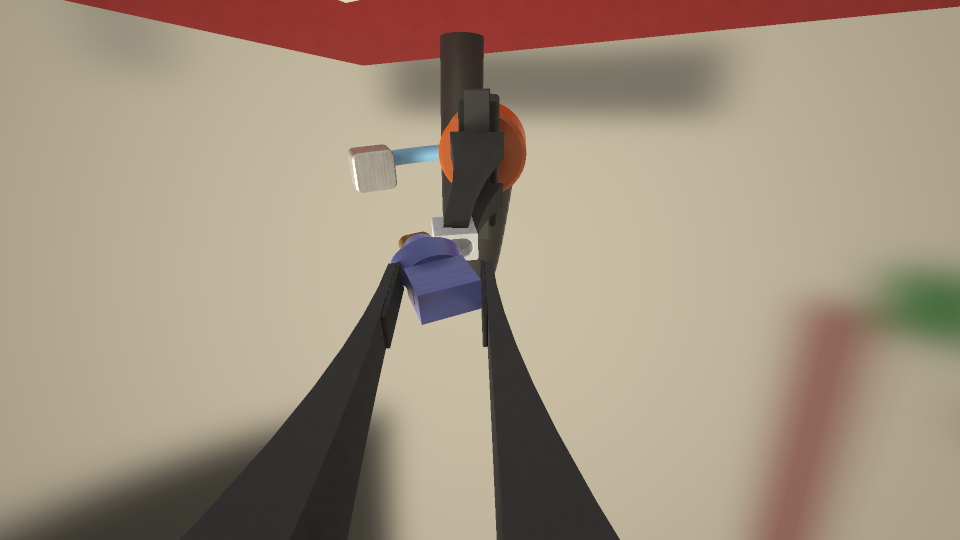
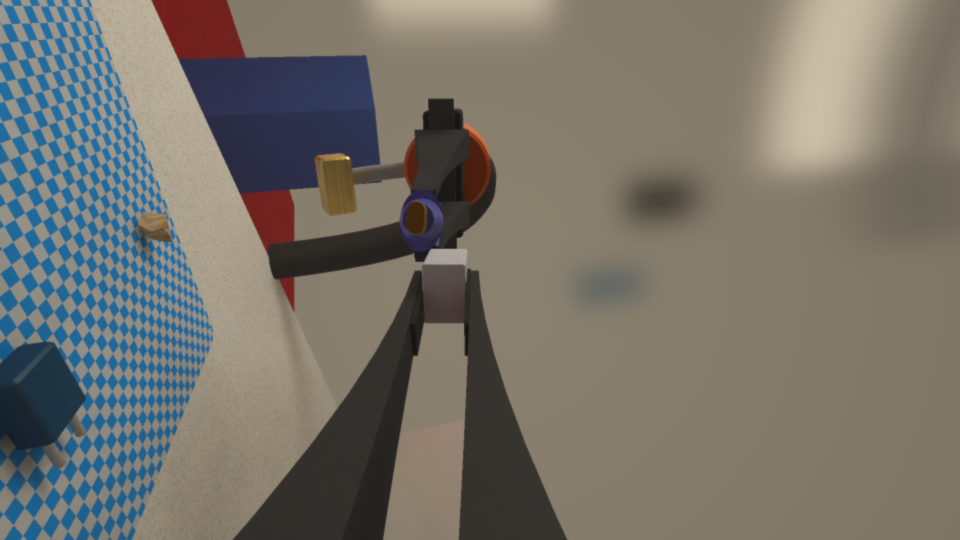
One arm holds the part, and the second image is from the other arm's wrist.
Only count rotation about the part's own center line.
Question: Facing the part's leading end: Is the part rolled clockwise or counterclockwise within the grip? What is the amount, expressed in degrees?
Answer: clockwise, 3 degrees
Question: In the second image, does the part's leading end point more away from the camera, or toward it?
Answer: toward
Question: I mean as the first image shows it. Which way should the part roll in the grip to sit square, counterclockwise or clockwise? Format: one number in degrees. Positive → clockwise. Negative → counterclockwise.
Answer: 3
